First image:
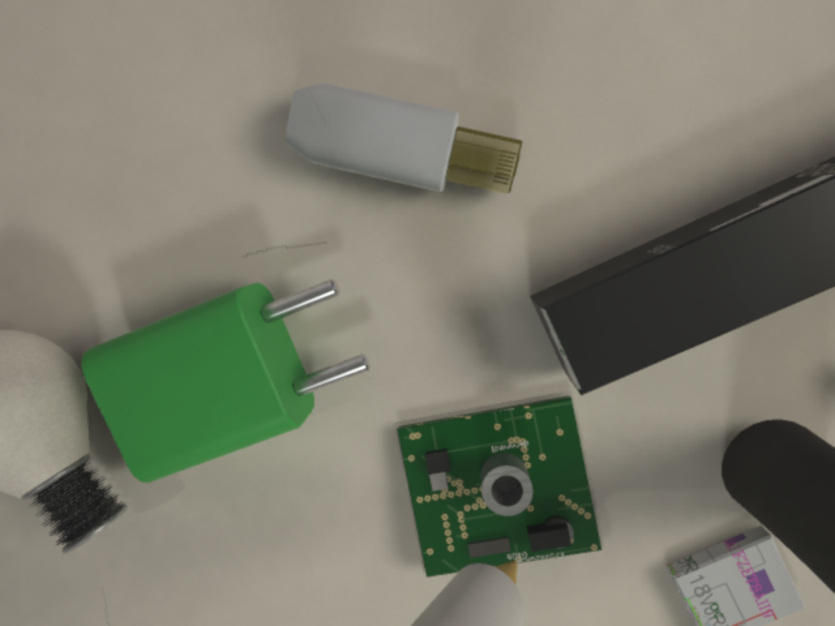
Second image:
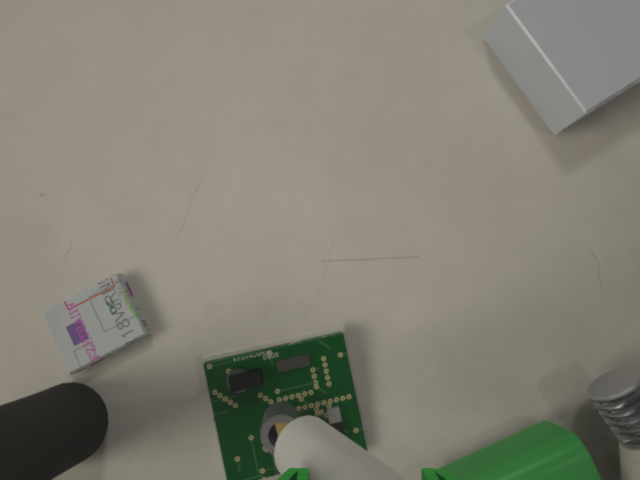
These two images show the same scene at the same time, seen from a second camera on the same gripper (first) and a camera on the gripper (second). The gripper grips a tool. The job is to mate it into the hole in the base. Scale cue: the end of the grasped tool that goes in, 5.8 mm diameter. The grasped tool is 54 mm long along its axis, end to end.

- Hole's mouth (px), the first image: (507, 490)
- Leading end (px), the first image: (515, 562)
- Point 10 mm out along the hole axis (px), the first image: (509, 506)
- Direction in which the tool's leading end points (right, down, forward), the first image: [0.45, -0.05, 0.89]
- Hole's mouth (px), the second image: (280, 435)
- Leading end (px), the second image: (277, 424)
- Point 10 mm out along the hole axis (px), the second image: (280, 450)
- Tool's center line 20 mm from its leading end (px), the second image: (310, 454)
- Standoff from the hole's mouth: 16.1 mm
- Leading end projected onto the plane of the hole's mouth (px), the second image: (278, 402)
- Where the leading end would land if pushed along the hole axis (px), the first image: (510, 530)

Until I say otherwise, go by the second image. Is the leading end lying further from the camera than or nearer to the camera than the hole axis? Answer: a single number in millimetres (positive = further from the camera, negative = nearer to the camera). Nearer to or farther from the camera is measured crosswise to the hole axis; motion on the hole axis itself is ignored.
-9.2

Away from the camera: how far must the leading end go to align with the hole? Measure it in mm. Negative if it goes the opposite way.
+9.2

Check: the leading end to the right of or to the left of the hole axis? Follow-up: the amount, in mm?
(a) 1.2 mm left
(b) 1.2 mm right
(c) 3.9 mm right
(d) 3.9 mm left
a

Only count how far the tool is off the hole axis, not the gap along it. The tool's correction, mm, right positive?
1.2 mm

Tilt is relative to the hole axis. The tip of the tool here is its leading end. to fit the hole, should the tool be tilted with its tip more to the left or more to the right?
right

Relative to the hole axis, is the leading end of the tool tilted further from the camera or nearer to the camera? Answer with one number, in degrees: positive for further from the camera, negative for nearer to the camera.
+3

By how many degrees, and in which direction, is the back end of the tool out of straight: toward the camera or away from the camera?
3°, toward the camera
